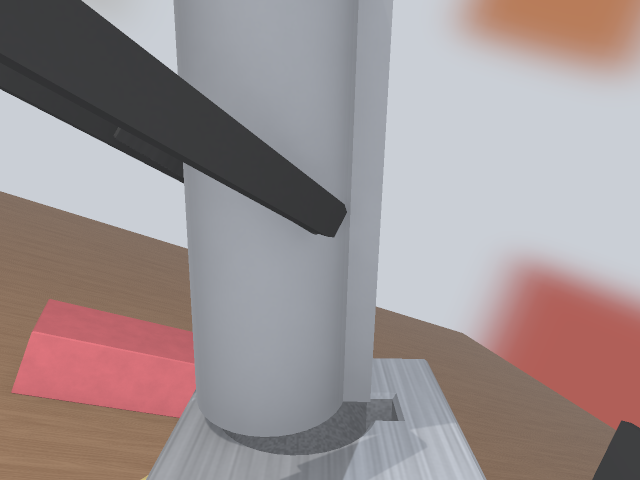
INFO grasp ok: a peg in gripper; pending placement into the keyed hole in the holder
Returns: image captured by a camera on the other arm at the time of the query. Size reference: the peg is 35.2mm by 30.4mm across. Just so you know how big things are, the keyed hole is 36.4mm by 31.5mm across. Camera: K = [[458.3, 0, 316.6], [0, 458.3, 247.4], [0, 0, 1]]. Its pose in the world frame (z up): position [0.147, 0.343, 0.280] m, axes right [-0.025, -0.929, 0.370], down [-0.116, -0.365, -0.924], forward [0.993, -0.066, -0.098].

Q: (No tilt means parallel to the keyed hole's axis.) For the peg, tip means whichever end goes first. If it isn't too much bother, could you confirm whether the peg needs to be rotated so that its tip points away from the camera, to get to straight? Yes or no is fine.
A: No
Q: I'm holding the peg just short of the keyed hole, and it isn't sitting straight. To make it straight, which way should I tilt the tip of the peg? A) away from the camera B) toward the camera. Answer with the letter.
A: B
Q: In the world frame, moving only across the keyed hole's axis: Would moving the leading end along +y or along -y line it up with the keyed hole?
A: -y
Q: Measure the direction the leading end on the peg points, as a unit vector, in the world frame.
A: [0.15, -0.35, -0.92]
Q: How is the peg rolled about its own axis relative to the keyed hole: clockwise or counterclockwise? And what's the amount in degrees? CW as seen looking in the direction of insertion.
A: 0°
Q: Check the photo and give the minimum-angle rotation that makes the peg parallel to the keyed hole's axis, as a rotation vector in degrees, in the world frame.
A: [0, 4, -1]
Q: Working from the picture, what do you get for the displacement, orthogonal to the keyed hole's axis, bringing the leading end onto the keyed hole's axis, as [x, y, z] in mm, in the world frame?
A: [0.2, -5.0, 1.9]
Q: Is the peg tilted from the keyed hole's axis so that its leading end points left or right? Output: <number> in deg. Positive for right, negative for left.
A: 0
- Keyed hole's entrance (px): (297,404)
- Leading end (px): (271,393)
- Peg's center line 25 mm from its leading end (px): (271,280)
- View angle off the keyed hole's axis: 60°
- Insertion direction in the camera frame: [-0.01, 0.98, 0.20]
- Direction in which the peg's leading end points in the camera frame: [-0.02, 0.96, 0.27]
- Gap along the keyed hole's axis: 2.6 mm
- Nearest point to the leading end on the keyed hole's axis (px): (297,393)
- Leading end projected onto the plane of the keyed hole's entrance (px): (272,404)
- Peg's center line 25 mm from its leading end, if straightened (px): (270,277)
